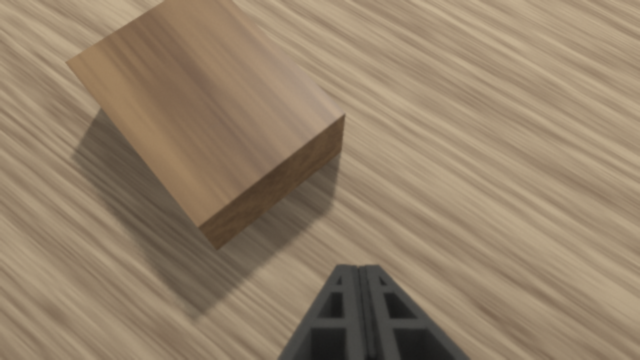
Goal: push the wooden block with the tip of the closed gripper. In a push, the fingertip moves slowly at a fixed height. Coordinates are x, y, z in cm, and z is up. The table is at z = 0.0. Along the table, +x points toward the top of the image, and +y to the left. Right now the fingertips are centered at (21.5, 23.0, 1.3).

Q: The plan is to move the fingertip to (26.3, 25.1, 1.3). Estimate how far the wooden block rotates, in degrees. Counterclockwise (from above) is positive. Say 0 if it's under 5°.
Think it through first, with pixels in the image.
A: The push goes from (357, 271) to (282, 109).
In the image, it goes mostly up.
The center of mass is at (211, 109).
The push's line passes right of the center of mass.
Pushing up, right of the center of mass, turns it counterclockwise.
Answer: 18

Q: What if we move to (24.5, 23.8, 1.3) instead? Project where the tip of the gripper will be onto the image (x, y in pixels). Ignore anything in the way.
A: (326, 165)
